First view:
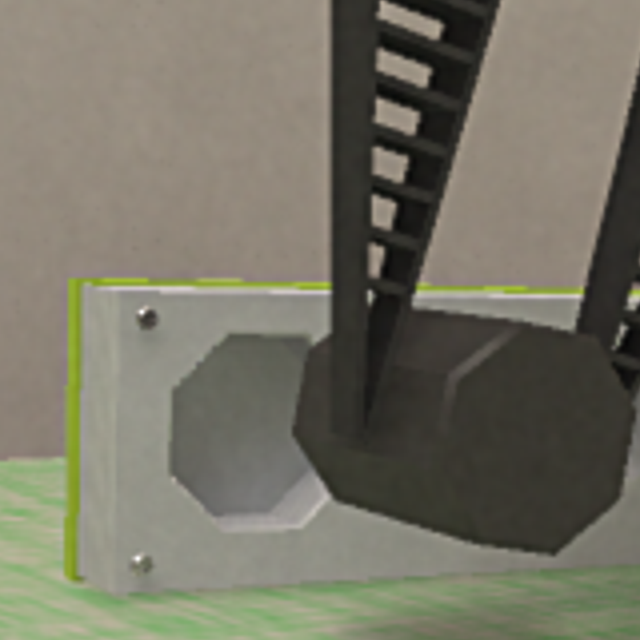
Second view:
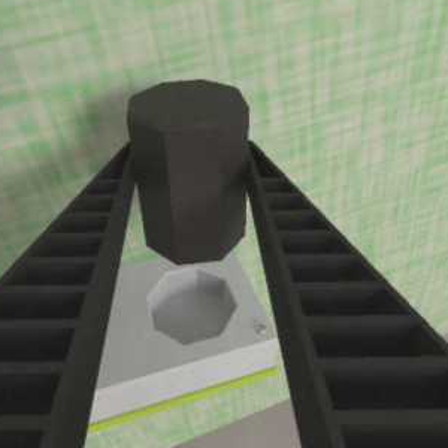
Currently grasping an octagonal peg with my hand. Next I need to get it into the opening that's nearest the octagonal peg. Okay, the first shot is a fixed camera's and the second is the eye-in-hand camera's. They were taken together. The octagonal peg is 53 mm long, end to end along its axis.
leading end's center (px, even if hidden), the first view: (386, 407)
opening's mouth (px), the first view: (265, 431)
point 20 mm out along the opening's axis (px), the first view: (305, 442)
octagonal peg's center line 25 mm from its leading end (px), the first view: (454, 422)
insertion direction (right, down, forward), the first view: [-0.51, -0.11, 0.86]
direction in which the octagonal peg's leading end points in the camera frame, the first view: [-0.53, -0.11, 0.84]
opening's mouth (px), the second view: (191, 301)
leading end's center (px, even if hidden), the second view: (194, 229)
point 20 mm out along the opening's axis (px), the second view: (190, 272)
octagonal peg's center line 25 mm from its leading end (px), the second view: (191, 174)
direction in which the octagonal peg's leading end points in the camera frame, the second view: [0.05, 0.86, 0.51]
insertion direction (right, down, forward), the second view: [0.02, 0.86, 0.51]
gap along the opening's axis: 5.5 cm
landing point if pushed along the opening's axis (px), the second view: (197, 320)
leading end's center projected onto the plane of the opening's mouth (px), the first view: (266, 381)
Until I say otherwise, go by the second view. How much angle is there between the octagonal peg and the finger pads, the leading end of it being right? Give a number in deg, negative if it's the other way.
3
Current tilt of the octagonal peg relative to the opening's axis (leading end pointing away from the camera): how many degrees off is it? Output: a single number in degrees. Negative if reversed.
0
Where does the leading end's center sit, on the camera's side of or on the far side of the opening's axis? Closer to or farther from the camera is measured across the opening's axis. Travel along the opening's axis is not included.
camera's side
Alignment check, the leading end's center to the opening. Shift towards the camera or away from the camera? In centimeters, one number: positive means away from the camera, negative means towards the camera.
1.0
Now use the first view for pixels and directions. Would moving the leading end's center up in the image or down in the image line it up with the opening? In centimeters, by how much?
1.0 cm down
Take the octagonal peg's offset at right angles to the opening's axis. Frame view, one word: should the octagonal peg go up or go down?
down
